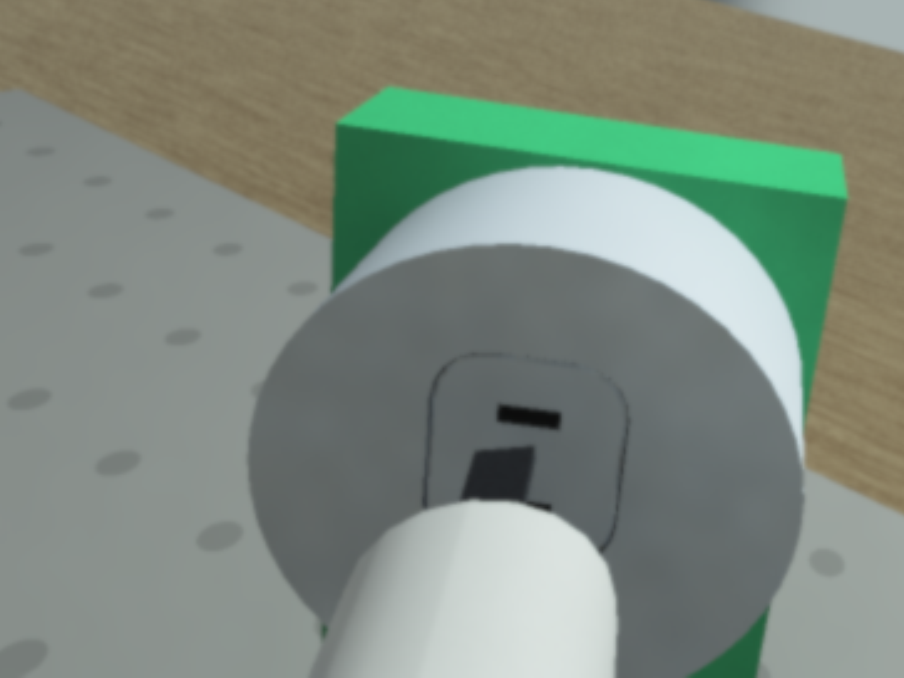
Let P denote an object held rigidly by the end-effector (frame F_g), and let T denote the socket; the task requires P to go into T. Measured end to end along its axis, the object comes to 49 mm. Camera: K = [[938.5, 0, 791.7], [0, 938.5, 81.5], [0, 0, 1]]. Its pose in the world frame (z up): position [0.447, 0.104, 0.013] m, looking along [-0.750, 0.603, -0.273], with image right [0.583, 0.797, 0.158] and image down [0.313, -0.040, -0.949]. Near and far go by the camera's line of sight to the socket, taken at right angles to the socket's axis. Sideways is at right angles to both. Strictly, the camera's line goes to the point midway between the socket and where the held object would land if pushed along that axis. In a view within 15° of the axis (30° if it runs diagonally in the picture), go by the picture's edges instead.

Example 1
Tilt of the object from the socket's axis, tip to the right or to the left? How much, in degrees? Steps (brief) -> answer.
Tip at (510, 501)
20 mm back along its center line: (476, 653)
If it were straight, that would be at (447, 659)
The difference has a component of 24.6 px to the right
At about 11.21 px/mm, that's 24.6 / 11.21 = 2.2 mm
Its tail end leans asin(2.2 / 20) = 6° that way, so its tip points to the left
Final answer: Left, 6°

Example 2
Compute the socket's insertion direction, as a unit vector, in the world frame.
[-0.81, 0.59, 0.00]

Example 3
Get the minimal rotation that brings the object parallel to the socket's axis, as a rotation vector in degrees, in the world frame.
[1, 2, -7]

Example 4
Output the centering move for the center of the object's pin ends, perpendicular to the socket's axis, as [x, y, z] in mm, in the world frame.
[0.0, 0.0, 0.7]

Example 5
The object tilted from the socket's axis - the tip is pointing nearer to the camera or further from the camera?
Further

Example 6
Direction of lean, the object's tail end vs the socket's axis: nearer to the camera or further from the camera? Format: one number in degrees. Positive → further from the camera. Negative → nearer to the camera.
-4

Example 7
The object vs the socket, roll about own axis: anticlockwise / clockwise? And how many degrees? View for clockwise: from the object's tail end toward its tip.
Anticlockwise, 9°

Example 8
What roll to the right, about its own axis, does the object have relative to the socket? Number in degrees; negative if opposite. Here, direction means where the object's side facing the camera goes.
-9
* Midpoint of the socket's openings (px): (524, 463)
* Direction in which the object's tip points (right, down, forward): [-0.13, -0.25, 0.96]
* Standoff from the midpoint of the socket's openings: 5.3 mm
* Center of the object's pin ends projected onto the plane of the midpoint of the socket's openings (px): (523, 469)
